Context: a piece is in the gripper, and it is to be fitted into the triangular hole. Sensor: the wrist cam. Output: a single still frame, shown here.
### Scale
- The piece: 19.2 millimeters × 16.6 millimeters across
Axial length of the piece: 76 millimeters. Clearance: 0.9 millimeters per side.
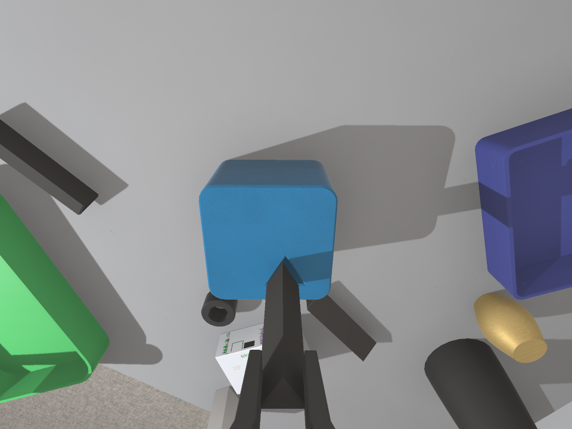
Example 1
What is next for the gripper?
Shift the piece 0.0019 m right. Then push it straight in.
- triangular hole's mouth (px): (285, 275)
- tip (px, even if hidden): (282, 276)
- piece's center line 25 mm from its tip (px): (282, 305)
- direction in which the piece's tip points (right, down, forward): [0.00, -0.41, 0.91]
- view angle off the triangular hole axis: 36°
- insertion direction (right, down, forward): [0.00, -0.41, 0.91]
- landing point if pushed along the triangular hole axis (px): (282, 275)
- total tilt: 0°
